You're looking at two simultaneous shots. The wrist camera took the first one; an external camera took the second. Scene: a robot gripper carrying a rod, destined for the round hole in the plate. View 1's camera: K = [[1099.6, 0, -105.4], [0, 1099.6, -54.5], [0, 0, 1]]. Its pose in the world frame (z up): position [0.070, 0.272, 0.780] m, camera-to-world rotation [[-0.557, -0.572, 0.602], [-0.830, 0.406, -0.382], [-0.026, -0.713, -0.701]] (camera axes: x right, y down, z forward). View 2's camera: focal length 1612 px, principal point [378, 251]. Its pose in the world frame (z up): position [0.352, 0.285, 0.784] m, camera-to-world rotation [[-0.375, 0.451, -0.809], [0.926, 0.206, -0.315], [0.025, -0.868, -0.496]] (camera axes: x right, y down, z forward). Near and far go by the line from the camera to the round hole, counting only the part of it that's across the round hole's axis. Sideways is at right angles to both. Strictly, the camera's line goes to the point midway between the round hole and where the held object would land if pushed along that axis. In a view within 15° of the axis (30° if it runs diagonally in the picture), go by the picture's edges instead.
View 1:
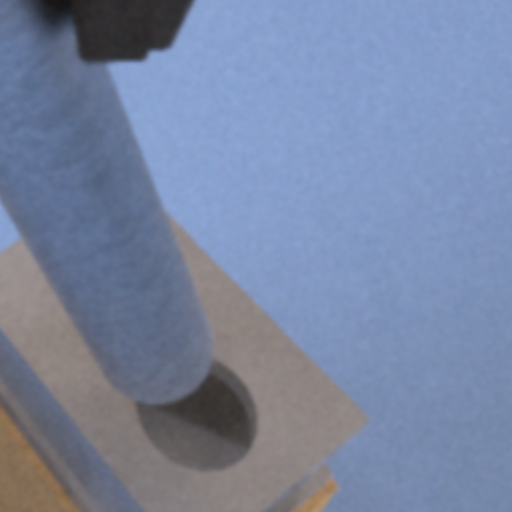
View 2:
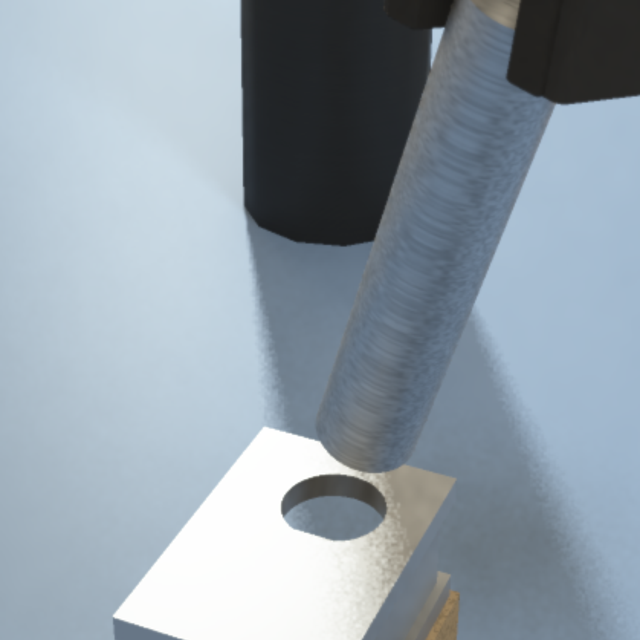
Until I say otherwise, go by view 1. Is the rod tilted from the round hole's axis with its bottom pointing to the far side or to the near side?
far side
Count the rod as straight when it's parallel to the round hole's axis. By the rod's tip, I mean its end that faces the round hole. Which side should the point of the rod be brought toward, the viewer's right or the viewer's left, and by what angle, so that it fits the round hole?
The viewer's left, 17°
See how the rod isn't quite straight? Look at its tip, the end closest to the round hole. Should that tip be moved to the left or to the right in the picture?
Left
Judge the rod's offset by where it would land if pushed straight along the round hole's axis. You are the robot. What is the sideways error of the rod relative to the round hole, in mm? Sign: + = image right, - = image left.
-9.6 mm
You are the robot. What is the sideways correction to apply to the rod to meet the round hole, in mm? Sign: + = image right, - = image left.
+9.6 mm
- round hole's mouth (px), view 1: [196, 409]
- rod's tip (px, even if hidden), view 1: [156, 348]
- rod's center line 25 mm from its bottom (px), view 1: [123, 283]
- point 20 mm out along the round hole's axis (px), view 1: [215, 361]
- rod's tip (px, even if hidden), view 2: [364, 436]
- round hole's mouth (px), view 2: [333, 506]
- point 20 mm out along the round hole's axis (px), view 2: [334, 426]
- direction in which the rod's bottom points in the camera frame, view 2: [-0.23, 0.68, 0.69]
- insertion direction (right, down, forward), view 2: [-0.02, 0.87, 0.50]
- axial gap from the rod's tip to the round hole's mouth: 24.3 mm
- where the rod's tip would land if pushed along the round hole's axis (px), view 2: [361, 536]
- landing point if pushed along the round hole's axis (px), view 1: [137, 409]
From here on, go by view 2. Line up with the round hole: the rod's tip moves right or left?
left
